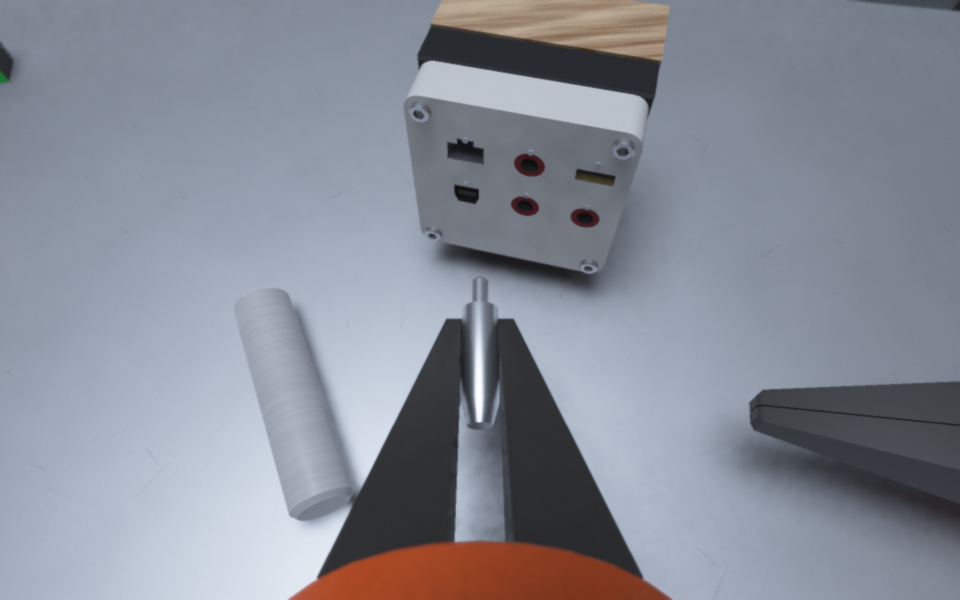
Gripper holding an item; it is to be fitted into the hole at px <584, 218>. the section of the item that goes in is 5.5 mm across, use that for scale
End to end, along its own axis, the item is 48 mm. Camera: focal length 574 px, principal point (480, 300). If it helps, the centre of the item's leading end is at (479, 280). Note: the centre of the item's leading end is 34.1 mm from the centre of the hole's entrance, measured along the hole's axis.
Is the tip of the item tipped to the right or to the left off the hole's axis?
Left

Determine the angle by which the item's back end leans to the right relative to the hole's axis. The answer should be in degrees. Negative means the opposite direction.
14

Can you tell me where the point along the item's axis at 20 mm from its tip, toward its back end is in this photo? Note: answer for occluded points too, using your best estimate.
(479, 336)

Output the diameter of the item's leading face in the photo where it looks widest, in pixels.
12 px

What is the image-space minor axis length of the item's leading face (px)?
6 px

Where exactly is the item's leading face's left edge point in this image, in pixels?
(474, 279)

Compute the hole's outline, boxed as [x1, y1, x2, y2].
[576, 212, 593, 223]

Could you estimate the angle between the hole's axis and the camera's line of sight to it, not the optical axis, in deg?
50 degrees

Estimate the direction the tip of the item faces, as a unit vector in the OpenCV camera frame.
[0.00, -0.87, 0.50]

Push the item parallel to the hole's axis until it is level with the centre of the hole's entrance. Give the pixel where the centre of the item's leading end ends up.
(504, 200)
